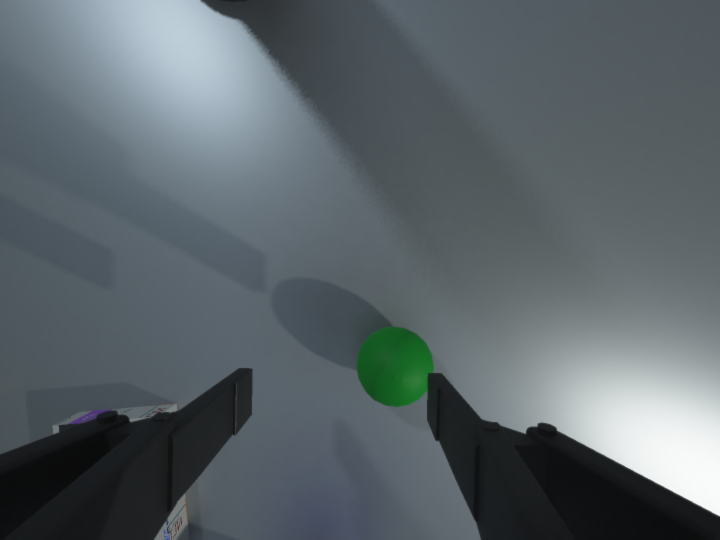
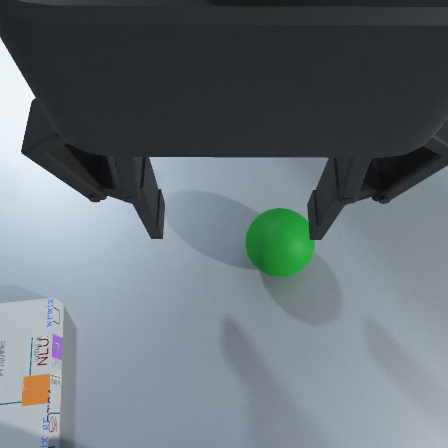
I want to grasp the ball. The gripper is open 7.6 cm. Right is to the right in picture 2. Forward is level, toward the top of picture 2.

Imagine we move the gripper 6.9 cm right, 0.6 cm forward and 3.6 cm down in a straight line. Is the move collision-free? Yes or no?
No
